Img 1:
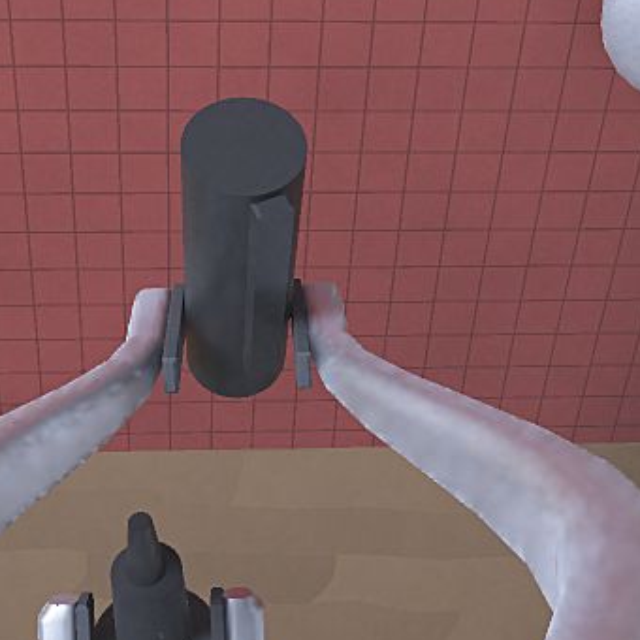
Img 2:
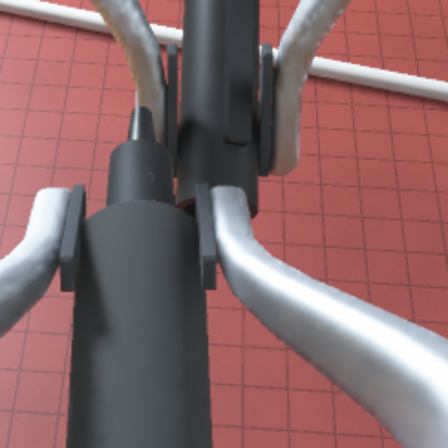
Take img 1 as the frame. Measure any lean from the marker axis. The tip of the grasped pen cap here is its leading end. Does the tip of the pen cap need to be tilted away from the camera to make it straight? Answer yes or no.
no
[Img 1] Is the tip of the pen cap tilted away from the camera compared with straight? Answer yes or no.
yes
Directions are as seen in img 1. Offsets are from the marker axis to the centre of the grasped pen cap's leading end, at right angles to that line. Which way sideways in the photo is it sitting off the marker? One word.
right
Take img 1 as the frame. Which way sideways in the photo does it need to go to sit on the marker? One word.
left
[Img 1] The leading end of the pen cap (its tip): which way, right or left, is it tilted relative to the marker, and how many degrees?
Left, 2°
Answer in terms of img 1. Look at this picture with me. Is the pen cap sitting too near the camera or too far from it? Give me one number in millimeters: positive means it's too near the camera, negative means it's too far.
-27.8 mm
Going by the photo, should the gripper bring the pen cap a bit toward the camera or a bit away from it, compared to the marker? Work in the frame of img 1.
A bit toward the camera, 27.8 mm.
